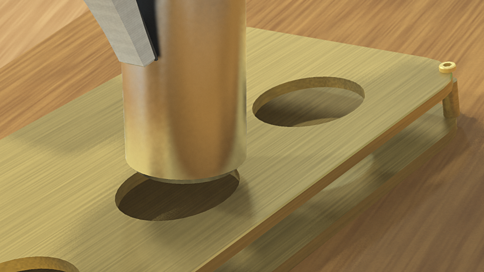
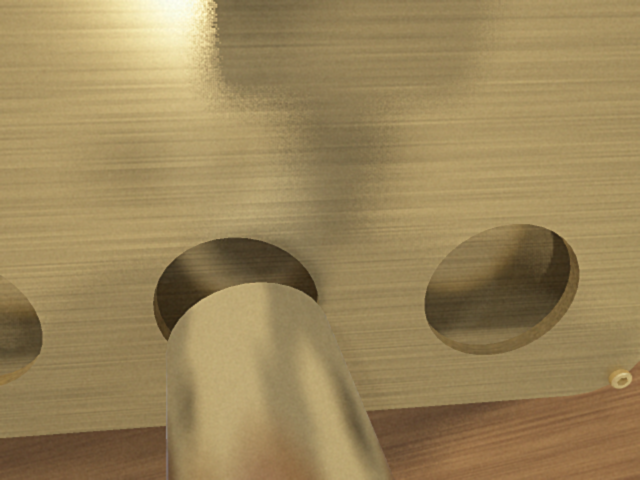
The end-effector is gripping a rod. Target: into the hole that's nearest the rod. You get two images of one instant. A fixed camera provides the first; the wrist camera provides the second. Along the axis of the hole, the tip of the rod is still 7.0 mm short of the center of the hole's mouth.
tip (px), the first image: (186, 162)
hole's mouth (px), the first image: (177, 187)
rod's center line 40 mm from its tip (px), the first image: (182, 14)
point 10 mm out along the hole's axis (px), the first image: (170, 154)
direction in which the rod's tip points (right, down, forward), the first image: [0.00, 0.93, 0.37]
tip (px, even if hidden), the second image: (249, 342)
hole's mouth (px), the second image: (237, 309)
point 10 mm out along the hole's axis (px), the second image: (235, 341)
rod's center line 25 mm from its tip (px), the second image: (272, 452)
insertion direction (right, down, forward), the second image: [-0.09, -0.47, 0.88]
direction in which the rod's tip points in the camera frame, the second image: [-0.25, -0.51, 0.82]
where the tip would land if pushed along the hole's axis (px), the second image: (250, 320)
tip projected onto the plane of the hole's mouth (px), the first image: (191, 185)
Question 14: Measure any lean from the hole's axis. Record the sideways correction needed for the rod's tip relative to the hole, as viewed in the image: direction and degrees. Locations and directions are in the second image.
Right, 10°
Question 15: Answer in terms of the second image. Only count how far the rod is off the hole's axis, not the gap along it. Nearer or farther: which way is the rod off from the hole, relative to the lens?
Farther
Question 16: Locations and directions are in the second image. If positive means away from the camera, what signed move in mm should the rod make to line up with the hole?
-2.5 mm
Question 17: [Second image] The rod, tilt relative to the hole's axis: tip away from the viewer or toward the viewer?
toward
